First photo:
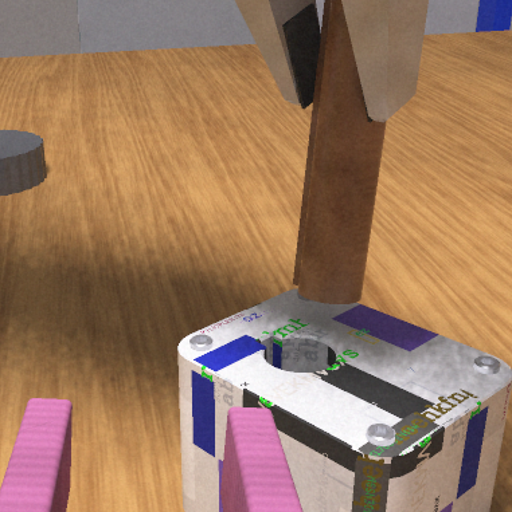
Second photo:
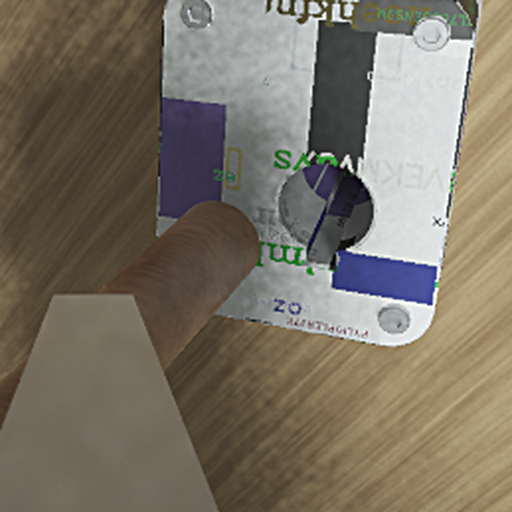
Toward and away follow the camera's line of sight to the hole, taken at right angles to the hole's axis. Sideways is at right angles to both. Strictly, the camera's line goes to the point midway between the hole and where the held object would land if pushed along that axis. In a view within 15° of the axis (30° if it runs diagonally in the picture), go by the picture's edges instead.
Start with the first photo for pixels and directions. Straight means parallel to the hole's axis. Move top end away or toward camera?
toward
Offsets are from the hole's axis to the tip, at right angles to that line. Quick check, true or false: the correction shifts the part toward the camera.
True
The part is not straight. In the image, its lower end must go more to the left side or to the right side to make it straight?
right
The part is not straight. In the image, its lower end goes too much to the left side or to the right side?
left
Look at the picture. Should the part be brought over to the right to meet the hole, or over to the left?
left
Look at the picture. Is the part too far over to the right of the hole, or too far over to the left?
right
